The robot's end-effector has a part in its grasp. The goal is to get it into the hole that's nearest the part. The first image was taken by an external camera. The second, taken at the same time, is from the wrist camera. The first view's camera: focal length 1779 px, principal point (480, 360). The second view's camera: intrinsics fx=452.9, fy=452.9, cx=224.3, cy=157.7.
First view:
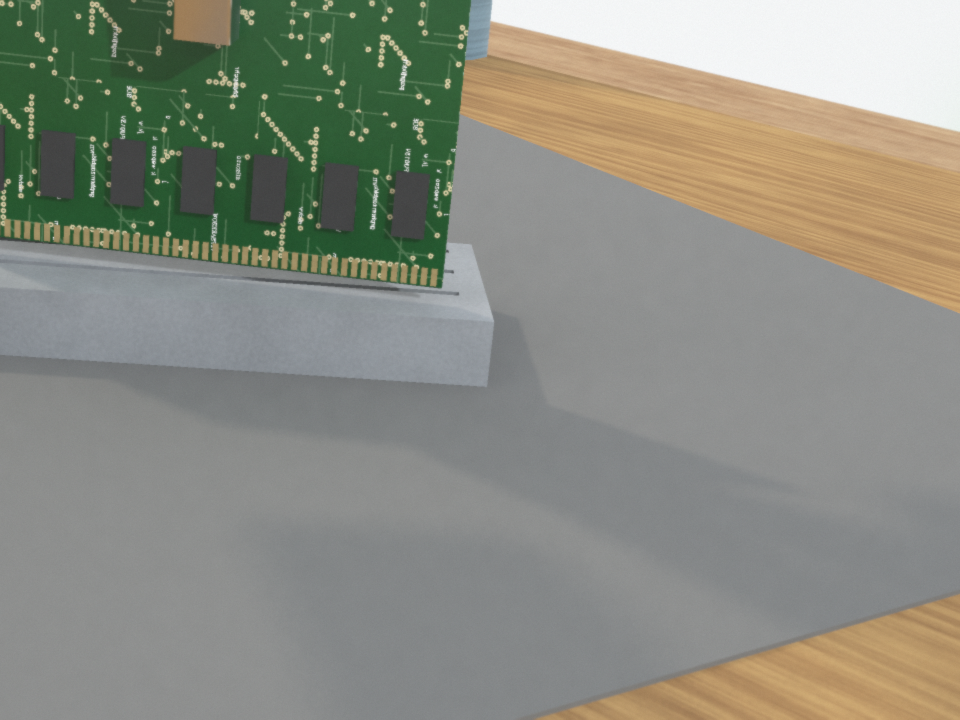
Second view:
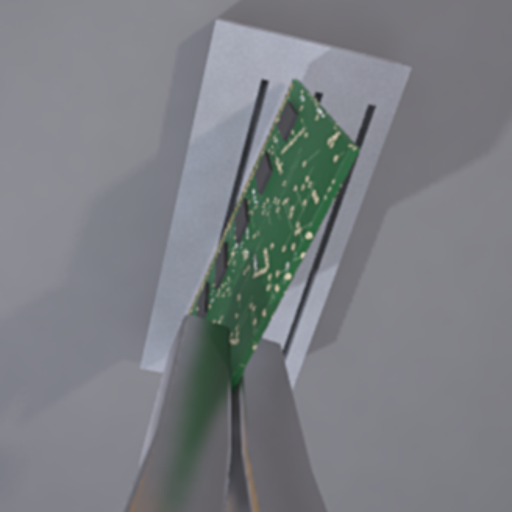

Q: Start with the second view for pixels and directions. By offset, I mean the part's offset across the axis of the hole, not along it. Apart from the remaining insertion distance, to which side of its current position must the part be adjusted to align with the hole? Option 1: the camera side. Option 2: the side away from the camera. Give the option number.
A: 2
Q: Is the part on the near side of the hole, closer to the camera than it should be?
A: Yes
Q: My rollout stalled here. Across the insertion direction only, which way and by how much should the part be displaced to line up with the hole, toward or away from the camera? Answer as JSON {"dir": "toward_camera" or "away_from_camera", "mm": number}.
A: {"dir": "away_from_camera", "mm": 3.4}
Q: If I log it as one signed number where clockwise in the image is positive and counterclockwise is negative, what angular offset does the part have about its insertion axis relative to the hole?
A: 8°
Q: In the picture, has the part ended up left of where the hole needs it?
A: No
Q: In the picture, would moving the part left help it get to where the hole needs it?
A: Yes
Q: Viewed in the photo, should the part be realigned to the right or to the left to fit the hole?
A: Left
